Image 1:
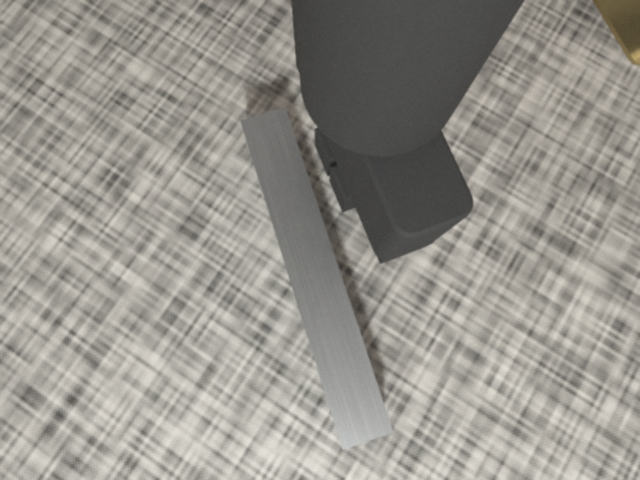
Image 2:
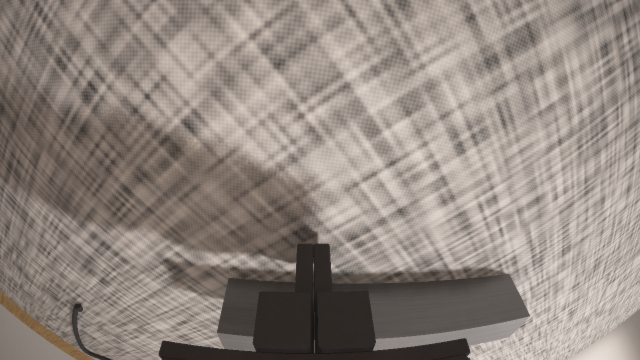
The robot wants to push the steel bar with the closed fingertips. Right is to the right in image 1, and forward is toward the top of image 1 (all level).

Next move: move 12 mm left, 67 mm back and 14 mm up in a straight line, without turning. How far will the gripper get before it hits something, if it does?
About 22 mm
